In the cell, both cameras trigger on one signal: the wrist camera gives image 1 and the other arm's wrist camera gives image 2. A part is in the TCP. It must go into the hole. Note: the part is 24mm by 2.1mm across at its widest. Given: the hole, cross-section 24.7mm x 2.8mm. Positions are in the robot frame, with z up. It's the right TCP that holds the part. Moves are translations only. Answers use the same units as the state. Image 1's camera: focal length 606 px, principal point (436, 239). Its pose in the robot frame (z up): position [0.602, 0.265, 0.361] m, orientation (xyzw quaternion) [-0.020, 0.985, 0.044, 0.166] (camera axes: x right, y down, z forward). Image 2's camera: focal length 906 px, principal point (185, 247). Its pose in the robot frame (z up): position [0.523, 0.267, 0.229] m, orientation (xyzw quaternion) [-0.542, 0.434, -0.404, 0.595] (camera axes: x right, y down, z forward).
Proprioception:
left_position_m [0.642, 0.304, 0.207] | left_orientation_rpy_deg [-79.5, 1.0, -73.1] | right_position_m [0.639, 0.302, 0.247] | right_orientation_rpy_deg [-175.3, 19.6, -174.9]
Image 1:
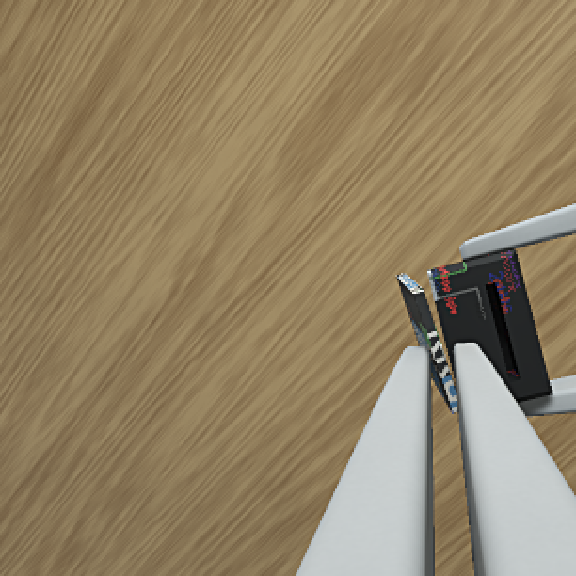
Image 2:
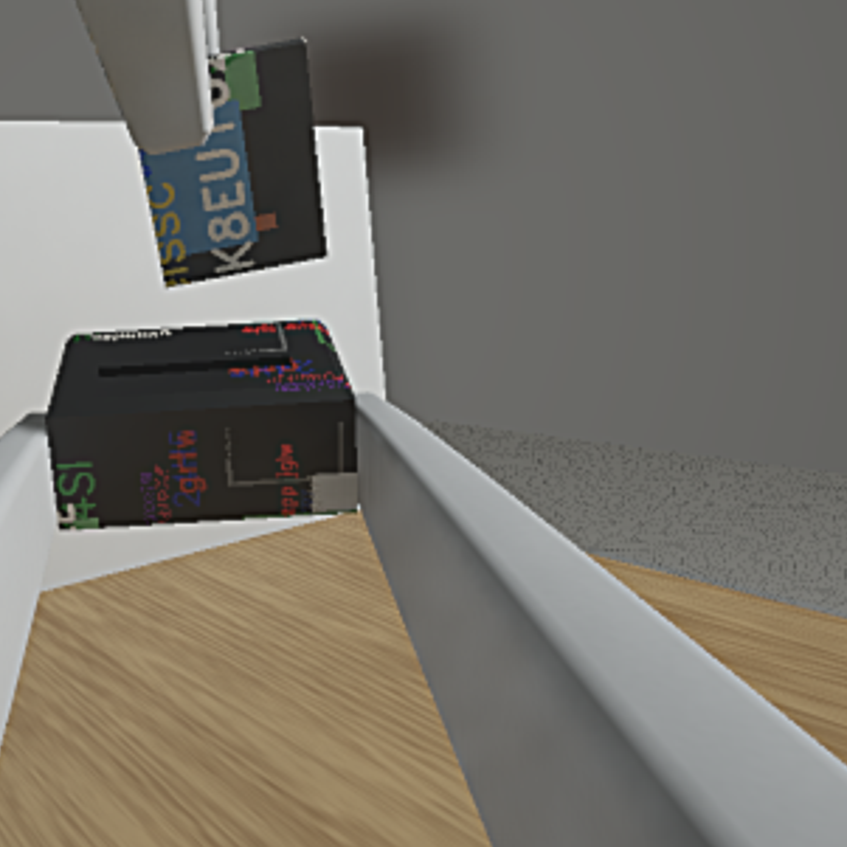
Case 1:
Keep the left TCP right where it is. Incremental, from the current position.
[0.000, 0.000, 0.000]
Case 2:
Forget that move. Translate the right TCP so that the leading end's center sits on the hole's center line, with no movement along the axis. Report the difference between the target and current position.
[-0.020, 0.003, -0.007]
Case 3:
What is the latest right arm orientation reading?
[-175.3, 19.6, -174.9]
